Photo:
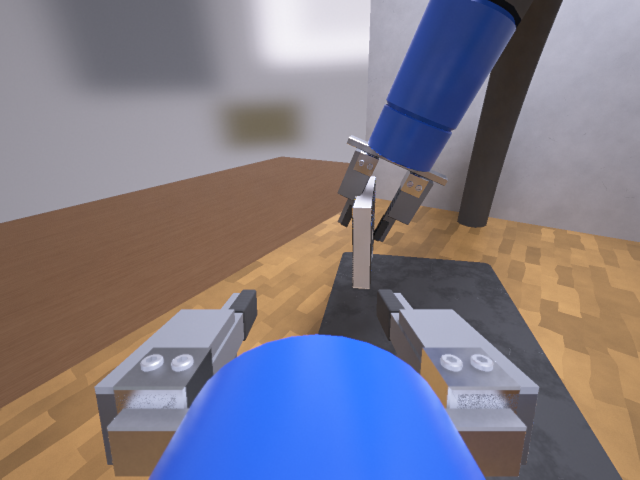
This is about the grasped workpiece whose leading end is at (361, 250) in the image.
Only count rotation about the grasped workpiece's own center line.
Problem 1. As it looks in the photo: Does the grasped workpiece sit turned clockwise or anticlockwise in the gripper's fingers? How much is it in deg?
anticlockwise, 24 deg
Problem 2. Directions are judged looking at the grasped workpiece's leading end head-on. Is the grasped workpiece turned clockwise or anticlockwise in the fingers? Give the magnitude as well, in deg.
anticlockwise, 24 deg
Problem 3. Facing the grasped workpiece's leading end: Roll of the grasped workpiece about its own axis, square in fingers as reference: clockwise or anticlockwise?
anticlockwise
